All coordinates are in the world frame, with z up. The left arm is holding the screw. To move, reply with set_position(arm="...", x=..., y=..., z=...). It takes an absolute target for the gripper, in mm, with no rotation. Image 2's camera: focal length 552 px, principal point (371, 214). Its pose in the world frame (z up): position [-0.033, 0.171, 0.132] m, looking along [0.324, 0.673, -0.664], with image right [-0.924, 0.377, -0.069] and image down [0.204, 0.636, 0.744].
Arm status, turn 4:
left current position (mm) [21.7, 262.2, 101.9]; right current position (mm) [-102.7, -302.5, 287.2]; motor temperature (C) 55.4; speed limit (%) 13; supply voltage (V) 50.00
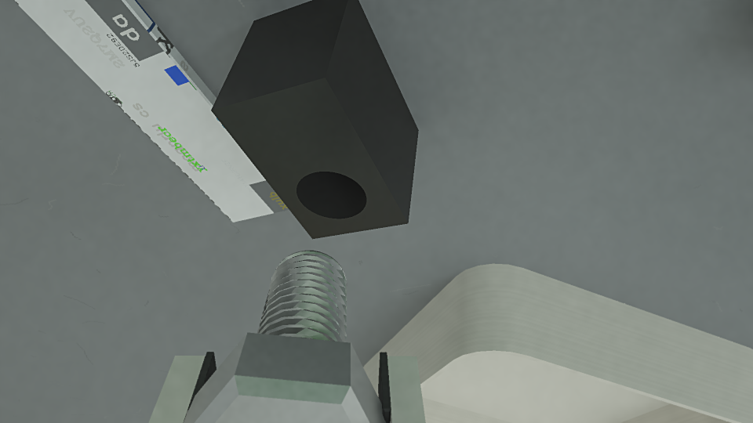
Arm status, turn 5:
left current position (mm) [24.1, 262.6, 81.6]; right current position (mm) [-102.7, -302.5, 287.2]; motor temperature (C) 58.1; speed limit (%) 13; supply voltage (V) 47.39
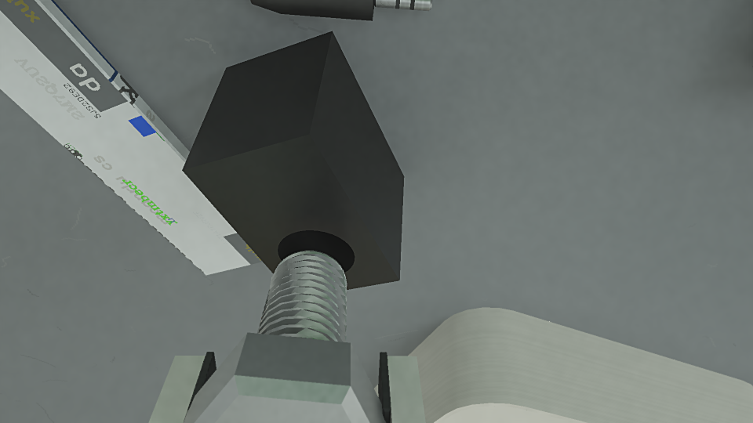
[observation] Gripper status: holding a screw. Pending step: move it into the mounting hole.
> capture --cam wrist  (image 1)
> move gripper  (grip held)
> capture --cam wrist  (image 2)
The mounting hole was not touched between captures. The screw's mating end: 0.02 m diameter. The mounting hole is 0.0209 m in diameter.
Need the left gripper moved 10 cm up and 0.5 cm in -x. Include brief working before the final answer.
Now at [24.1, 262.6, 81.6]
Move by [-5.0, 0.0, 100.0]
x: 24.1 - 5.0 = 19.1
y: 262.6 + 0.0 = 262.6
z: 81.6 + 100.0 = 181.6
Answer: set_position(arm="left", x=19.1, y=262.6, z=181.6)
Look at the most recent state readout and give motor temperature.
58.1 C
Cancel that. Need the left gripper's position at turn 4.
[21.7, 262.2, 101.9]
